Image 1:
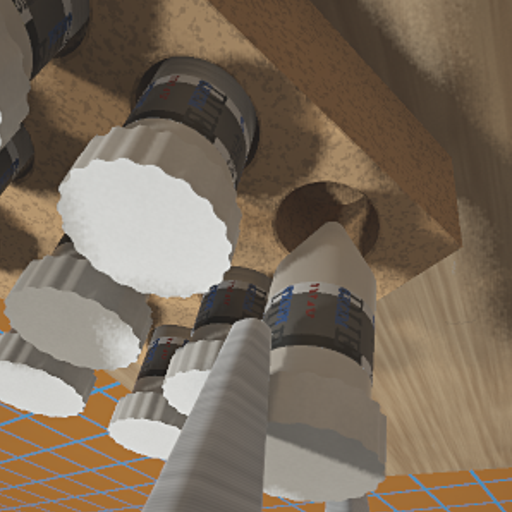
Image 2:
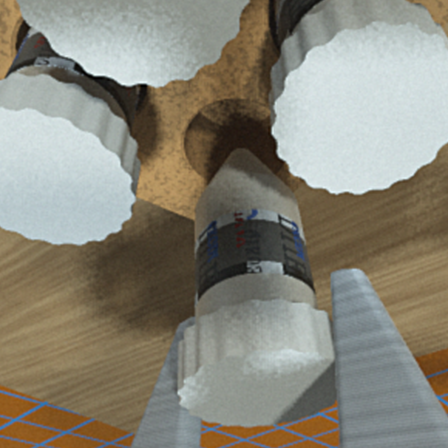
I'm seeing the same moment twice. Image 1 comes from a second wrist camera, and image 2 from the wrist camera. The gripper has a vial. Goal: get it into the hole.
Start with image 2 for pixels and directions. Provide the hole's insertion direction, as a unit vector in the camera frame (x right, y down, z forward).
[-0.05, -0.81, 0.58]
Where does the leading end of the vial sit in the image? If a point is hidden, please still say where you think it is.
(241,157)
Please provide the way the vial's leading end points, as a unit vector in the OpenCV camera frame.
[-0.10, -0.79, 0.60]
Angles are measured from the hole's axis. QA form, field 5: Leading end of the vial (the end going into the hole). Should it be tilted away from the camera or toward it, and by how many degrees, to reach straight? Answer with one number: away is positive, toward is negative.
-2°
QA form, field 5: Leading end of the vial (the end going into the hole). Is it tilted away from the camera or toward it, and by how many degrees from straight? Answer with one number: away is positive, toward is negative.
2°
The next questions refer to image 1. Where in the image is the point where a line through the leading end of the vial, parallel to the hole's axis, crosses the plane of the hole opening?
(333,228)
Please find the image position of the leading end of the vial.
(332,231)
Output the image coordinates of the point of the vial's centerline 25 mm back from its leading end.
(323,297)
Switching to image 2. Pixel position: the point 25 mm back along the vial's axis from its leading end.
(247,224)
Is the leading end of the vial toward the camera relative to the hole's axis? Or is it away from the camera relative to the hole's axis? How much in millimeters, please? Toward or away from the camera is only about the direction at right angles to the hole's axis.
Away, 2 mm
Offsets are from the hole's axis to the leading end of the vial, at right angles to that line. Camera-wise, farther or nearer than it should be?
Farther
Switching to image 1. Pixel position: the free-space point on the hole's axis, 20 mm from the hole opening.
(319,284)
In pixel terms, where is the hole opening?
(326,230)
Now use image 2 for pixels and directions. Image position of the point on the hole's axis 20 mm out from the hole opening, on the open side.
(238,202)
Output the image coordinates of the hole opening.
(237,150)
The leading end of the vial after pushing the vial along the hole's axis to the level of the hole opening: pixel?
(241,154)
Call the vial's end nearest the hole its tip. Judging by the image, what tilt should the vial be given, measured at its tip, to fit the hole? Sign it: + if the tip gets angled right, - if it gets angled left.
3°
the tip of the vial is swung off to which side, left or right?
left
